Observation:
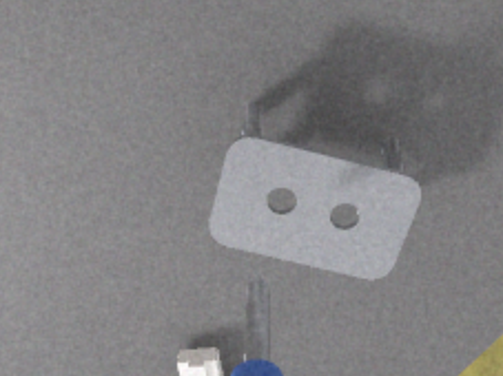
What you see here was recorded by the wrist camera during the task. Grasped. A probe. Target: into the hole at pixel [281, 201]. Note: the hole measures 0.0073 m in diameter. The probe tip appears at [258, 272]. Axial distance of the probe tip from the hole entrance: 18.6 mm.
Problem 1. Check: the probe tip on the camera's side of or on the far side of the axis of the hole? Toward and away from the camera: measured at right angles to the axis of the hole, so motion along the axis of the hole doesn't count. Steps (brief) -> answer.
Tip at [258, 272], hole at [281, 201]
Gap along the axis ≈ 18.6 mm
Pushed straight in, it lands at [261, 230]
Its miss has a component of 30.2 px away from the camera
Scale that way ≈ 3.61 px/mm
Offset = 30.2 / 3.61 = 8.4 mm
Final answer: far side
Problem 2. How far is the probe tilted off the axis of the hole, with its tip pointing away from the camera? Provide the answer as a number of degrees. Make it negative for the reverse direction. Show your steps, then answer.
Tip at [258, 272]
30 mm back along its center line: [257, 349]
If it were straight, that would be at [252, 352]
The difference has a component of 3.2 px towards the camera
At about 3.82 px/mm, that's 3.2 / 3.82 = 0.8 mm
Its back end leans asin(0.8 / 30) = 2° that way, so its tip points away from the camera
Final answer: 2
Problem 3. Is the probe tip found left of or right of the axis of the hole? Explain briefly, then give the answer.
Tip at [258, 272], hole at [281, 201]
Gap along the axis ≈ 18.6 mm
Pushed straight in, it lands at [261, 230]
Its miss has a component of 19.1 px left
Scale that way ≈ 4.12 px/mm
Offset = 19.1 / 4.12 = 4.6 mm
Final answer: left
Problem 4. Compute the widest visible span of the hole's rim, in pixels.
30 px
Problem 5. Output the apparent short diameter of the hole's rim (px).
27 px
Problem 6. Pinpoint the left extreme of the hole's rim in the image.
[266, 200]
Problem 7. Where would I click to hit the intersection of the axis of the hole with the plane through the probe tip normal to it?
[280, 241]
